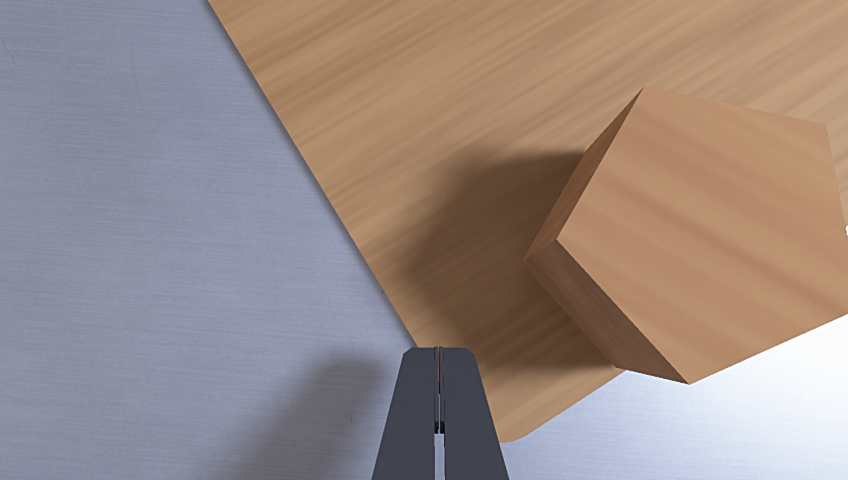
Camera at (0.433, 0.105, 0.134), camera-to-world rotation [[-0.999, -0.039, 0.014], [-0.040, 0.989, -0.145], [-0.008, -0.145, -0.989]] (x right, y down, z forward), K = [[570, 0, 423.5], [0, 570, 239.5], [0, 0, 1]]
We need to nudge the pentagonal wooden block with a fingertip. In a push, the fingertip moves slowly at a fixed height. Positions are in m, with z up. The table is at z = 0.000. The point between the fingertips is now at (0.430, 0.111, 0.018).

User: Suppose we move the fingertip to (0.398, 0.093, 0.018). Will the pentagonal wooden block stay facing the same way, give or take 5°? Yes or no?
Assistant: Yes
